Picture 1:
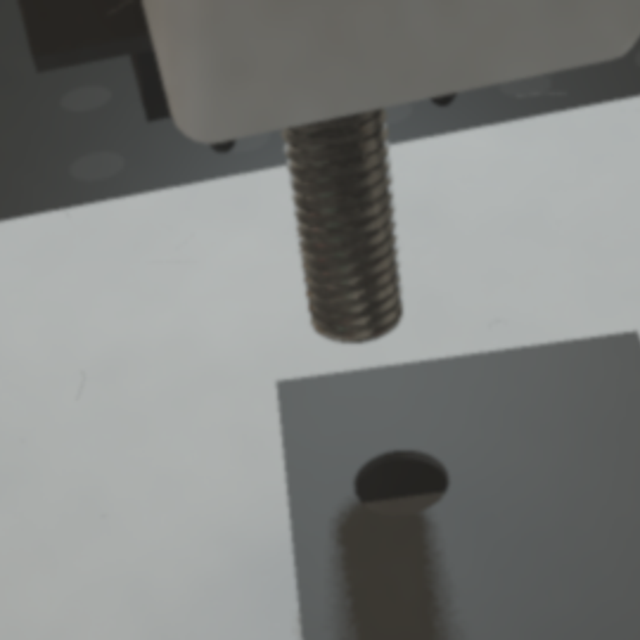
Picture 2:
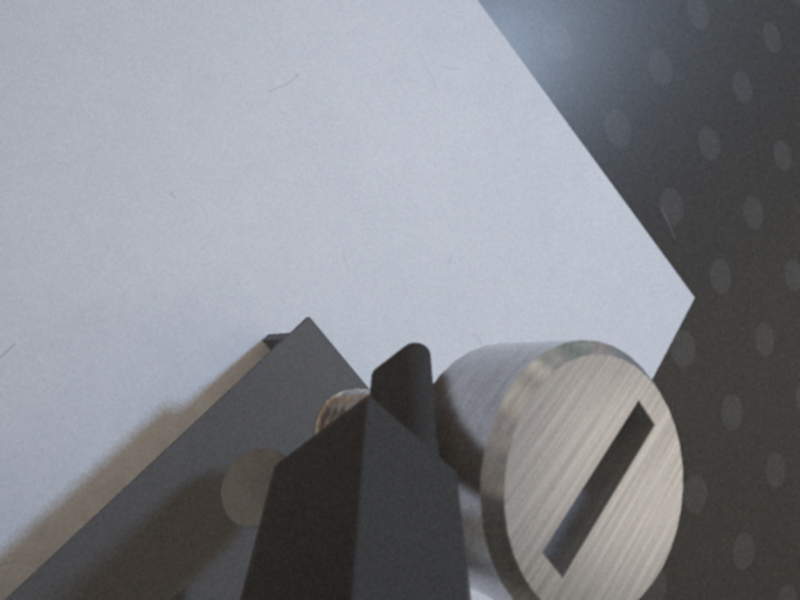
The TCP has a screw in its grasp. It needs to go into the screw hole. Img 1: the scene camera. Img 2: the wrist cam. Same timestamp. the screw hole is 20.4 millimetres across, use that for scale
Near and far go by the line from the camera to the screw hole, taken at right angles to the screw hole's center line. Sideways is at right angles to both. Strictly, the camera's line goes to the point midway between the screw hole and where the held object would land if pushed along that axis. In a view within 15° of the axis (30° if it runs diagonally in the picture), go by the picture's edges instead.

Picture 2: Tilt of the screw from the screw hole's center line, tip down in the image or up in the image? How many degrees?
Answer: down, 1 deg
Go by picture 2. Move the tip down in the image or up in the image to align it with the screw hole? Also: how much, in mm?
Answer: down, 21 mm
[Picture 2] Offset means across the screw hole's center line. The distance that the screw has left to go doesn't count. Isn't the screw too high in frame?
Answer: Yes
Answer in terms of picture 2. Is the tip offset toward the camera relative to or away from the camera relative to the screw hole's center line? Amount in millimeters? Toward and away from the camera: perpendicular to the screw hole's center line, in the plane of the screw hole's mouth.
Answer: away, 4 mm
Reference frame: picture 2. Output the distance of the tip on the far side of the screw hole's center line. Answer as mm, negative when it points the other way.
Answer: +4
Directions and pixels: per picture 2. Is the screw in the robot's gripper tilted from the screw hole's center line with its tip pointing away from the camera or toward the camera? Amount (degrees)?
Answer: toward, 1 deg
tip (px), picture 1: [357, 317]
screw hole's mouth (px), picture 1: [401, 481]
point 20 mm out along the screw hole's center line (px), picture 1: [394, 409]
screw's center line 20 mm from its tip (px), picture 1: [347, 233]
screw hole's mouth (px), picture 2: [260, 488]
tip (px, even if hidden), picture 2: [350, 430]
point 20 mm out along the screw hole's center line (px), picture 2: [287, 504]
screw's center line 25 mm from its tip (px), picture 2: [407, 442]
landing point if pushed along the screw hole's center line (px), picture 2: [304, 419]
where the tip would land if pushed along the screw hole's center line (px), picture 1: [369, 423]
